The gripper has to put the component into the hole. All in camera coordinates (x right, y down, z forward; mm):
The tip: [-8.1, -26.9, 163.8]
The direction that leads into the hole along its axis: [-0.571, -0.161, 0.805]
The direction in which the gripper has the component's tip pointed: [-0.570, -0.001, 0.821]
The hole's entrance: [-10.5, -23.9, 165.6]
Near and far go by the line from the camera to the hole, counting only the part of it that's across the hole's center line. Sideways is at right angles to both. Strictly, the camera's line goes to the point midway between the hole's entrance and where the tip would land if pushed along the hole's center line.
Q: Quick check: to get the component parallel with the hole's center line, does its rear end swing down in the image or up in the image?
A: Down
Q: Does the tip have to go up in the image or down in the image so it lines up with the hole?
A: Down
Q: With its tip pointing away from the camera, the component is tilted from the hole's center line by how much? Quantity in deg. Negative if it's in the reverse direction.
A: +0.3
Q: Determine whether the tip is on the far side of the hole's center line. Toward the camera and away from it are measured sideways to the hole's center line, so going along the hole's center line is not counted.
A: Yes
